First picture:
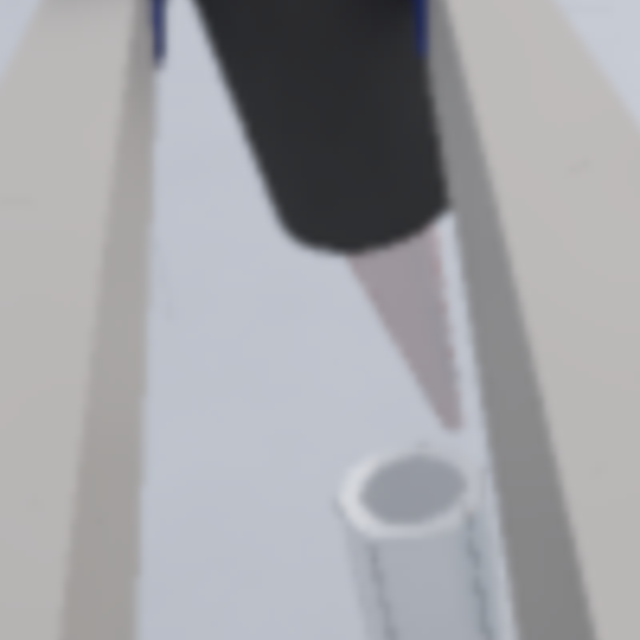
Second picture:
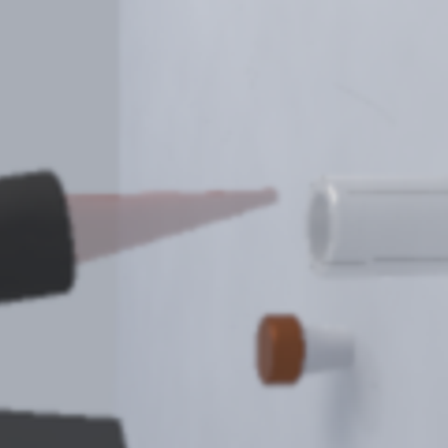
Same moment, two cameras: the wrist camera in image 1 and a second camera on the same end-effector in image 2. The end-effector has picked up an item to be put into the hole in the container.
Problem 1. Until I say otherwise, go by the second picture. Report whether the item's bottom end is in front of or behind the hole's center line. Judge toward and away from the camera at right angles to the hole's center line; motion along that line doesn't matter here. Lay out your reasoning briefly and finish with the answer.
The second picture: tip at (276, 195), hole at (318, 227)
The first picture: tip at (453, 425), hole at (411, 489)
Let g be the gap along the axis, d the offset away from the second picture's camera, and s the offset downward in the second picture
s ≈ -5.3 mm
In the second picture it looks 7.2 mm out along the axis: 0.95 g + 0.31 d = 7.2
In the first picture it looks 6.0 mm across the axis (right is positive): -0.44 d - 0.9 s = 6.0
Solving: g = 8.5 mm, d = -2.8 mm
Answer: in front

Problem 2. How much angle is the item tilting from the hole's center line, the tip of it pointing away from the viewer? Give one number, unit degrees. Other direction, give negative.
3
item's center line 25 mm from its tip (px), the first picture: (400, 270)
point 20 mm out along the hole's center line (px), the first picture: (385, 355)
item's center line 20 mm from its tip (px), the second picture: (161, 215)
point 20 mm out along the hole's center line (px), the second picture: (205, 228)
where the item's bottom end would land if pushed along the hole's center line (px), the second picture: (324, 195)
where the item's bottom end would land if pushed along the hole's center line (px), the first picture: (462, 480)

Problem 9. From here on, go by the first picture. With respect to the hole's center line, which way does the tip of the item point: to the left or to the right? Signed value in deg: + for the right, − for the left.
7

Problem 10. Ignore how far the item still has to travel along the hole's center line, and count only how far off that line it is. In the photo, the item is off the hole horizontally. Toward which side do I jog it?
The left side

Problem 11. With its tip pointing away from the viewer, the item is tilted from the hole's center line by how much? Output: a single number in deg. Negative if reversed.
7

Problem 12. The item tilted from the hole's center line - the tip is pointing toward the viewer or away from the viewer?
away
